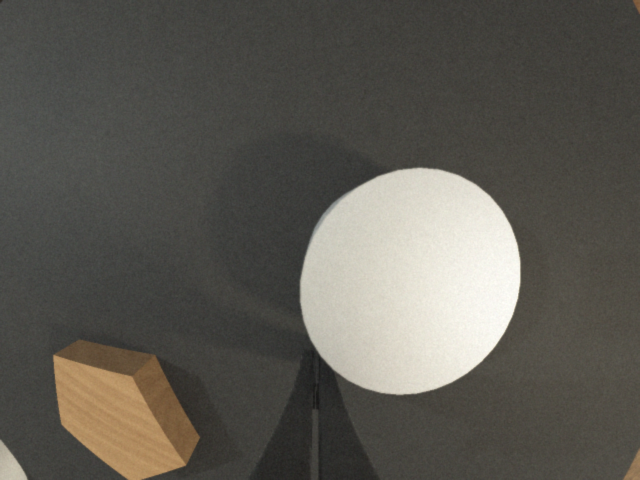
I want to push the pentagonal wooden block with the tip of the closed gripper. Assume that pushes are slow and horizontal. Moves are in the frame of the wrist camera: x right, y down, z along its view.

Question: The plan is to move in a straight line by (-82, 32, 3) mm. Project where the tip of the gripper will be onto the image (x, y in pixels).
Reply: (144, 404)

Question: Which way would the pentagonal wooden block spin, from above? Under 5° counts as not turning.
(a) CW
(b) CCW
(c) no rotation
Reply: c

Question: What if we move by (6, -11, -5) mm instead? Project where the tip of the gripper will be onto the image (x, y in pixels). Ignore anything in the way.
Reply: (333, 339)
